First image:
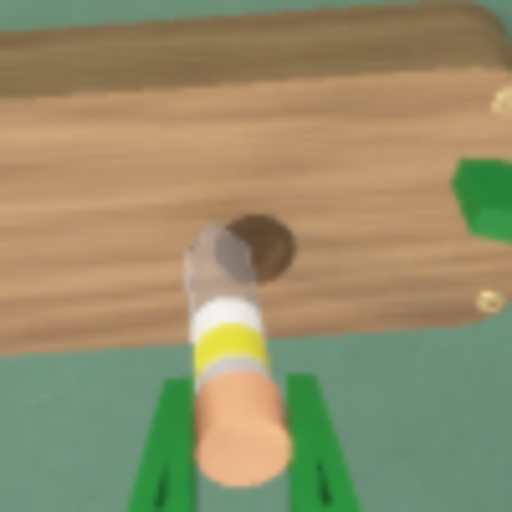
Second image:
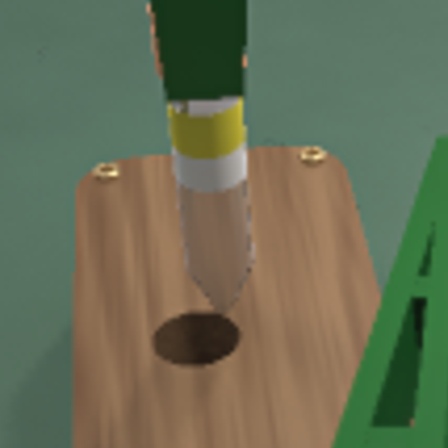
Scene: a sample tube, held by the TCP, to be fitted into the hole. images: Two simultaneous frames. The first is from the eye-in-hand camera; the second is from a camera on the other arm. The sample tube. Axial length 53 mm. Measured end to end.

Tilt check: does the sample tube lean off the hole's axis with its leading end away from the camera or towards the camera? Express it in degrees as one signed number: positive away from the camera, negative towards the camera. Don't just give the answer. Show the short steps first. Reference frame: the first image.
Leading end at [213, 229]
50 mm back along its center line: [241, 435]
If it were straight, that would be at [223, 432]
The difference has a component of 4.4 px away from the camera
At about 5.75 px/mm, that's 4.4 / 5.75 = 0.8 mm
Its rear end leans asin(0.8 / 50) = 1° that way, so its leading end points towards the camera
Answer: -1
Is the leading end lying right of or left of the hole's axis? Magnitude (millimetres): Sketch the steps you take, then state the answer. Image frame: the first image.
Leading end at [213, 229], hole at [255, 250]
Gap along the axis ≈ 0.2 mm
Pushed straight in, it lands at [213, 228]
Its miss has a component of 40.0 px left
Scale that way ≈ 6.22 px/mm
Offset = 40.0 / 6.22 = 6.4 mm
Answer: 6.4 mm left
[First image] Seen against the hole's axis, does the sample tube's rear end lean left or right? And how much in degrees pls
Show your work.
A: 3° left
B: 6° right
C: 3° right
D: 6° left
Leading end at [213, 229]
50 mm back along its center line: [241, 435]
If it were straight, that would be at [223, 432]
The difference has a component of 18.4 px right
At about 7.56 px/mm, that's 18.4 / 7.56 = 2.4 mm
Its rear end leans asin(2.4 / 50) = 3° that way, so its leading end points left
Answer: C
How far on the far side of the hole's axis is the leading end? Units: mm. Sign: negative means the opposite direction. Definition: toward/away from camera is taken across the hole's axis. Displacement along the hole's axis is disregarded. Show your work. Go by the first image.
The first image: leading end at [213, 229], hole at [255, 250]
The second image: leading end at [223, 308], hole at [196, 338]
Let g be the gap along the axis, d the offset away from the first image's camera, and s the offset to the right in the first image
s ≈ -6.4 mm
In the first image it looks -3.9 mm out along the axis: 0.54 g + 0.84 d + 0.02 s = -3.9
In the second image it looks 4.2 mm out along the axis: 0.78 g - 0.01 d - 0.63 s = 4.2
Solving: g = 0.2 mm, d = -4.6 mm
Answer: -4.6
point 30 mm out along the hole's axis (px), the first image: [265, 363]
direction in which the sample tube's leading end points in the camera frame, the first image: [-0.06, -0.67, 0.74]
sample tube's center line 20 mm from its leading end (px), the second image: [214, 205]
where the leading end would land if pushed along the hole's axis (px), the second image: [223, 309]
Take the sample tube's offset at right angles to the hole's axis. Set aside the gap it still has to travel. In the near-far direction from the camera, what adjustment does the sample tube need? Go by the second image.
Move it nearer the camera.
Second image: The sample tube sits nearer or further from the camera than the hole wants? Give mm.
Further, 6.5 mm.
